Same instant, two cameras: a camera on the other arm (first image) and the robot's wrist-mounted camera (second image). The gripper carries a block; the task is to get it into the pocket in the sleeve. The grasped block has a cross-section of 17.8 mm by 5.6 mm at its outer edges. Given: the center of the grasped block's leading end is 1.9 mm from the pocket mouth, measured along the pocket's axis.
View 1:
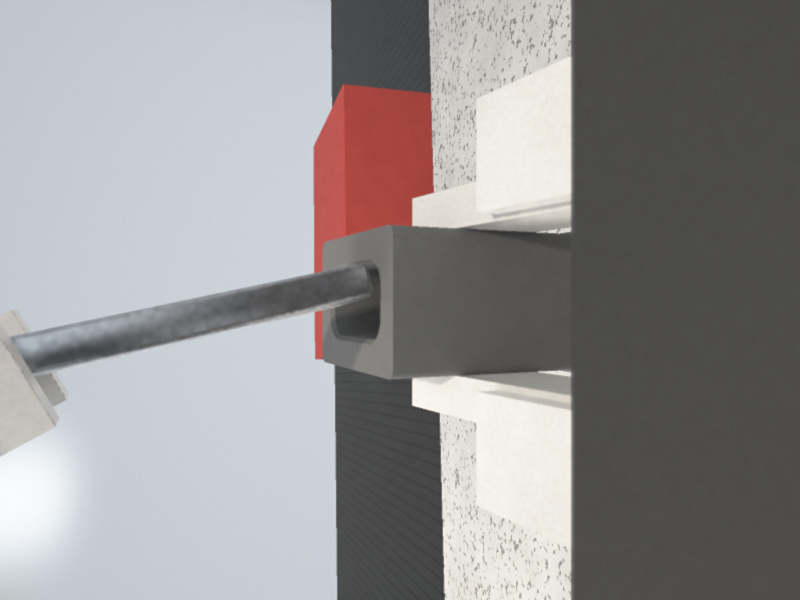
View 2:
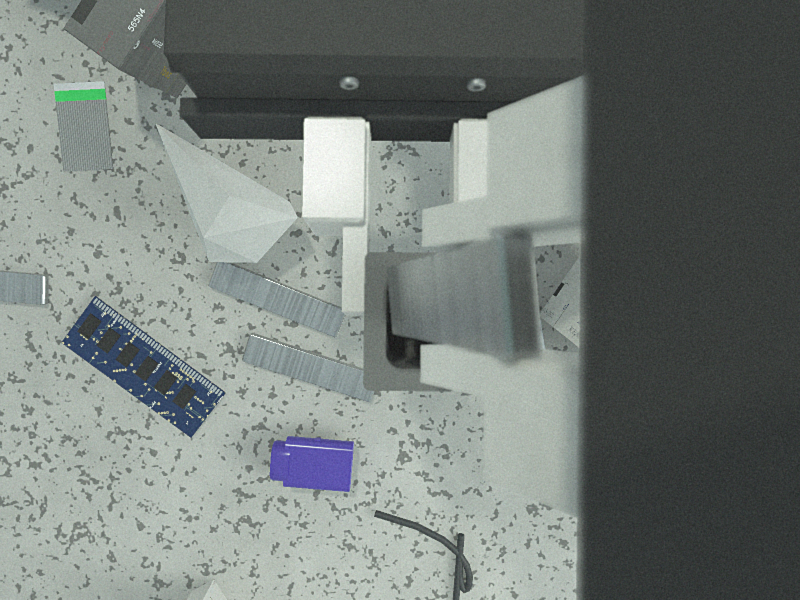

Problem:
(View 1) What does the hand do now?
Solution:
Tilt the block's tail end 12° toward the top of the picture, pivoting on its leading end. Twist it 6° clockwise, as seen from its tail end. Shift the block 3 mm toward the bottom of the picture and 6 mm to the far side. Then slide it straight in.

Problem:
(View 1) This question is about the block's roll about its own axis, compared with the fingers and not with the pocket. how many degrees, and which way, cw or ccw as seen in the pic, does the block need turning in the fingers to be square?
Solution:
6° cw
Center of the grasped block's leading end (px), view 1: [353, 285]
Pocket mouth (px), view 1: [352, 302]
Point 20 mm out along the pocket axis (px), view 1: [240, 302]
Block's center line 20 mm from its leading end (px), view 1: [238, 310]
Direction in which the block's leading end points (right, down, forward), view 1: [0.89, -0.21, 0.41]
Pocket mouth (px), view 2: [410, 321]
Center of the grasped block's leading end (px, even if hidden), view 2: [399, 300]
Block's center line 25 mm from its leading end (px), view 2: [423, 299]
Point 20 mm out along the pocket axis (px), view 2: [411, 324]
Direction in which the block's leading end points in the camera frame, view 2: [-0.22, 0.01, 0.98]
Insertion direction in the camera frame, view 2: [-0.01, 0.00, 1.00]
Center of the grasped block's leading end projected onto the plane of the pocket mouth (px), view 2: [399, 300]
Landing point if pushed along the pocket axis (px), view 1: [364, 285]

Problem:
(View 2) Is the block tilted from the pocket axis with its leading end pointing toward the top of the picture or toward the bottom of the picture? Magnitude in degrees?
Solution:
1° down

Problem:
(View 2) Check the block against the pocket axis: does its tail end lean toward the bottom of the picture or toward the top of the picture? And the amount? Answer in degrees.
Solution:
1° up

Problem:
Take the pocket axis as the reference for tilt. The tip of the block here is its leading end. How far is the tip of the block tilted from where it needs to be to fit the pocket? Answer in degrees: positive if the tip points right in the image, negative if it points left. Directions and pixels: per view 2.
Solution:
-12°

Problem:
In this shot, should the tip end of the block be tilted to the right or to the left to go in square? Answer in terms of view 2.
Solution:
It should be tilted to the right.
